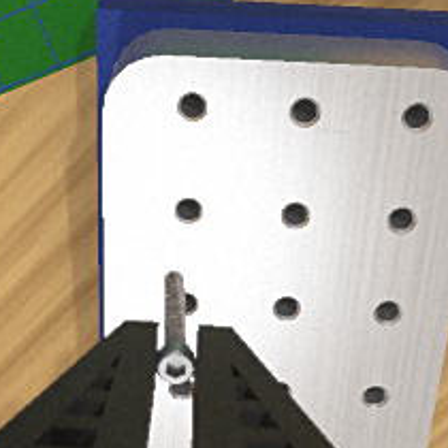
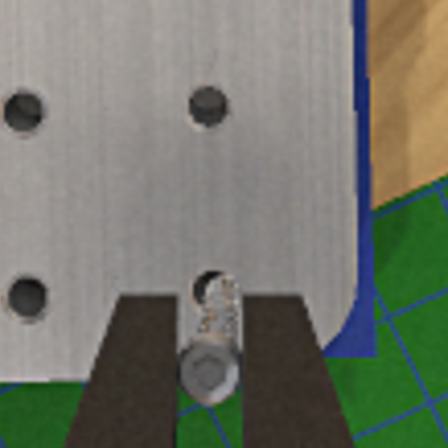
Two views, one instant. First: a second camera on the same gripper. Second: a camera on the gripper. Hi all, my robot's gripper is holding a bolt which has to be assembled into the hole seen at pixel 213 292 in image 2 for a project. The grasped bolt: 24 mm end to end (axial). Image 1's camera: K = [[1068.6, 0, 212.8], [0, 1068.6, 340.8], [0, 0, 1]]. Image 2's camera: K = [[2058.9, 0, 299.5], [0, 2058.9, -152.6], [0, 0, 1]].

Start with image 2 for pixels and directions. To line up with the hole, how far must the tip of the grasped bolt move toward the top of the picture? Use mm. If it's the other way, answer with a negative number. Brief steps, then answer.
Tip at (223, 293), hole at (213, 292)
Gap along the axis ≈ 44.2 mm
Pushed straight in, it lands at (221, 201)
Its miss has a component of 91.1 px toward the top of the picture
Scale that way ≈ 9.71 px/mm
Offset = 91.1 / 9.71 = 9.4 mm
Answer: -9.4
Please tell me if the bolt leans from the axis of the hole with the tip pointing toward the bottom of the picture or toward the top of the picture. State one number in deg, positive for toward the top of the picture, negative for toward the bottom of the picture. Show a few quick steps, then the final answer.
Tip at (223, 293)
20 mm back along its center line: (211, 358)
If it were straight, that would be at (224, 352)
The difference has a component of 6.0 px toward the bottom of the picture
At about 13.92 px/mm, that's 6.0 / 13.92 = 0.4 mm
Its tail end leans asin(0.4 / 20) = 1° that way, so its tip points toward the top of the picture
Answer: 1
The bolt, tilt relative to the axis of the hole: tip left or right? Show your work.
Tip at (223, 293)
20 mm back along its center line: (211, 358)
If it were straight, that would be at (224, 352)
The difference has a component of 12.9 px left
At about 13.92 px/mm, that's 12.9 / 13.92 = 0.9 mm
Its tail end leans asin(0.9 / 20) = 3° that way, so its tip points right
Answer: right
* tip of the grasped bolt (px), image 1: (174, 279)
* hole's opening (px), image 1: (192, 107)
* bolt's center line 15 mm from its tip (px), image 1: (175, 332)
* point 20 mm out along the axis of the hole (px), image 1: (189, 150)
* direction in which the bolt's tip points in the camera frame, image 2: [0.00, -0.02, 1.00]
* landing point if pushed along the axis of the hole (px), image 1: (184, 159)
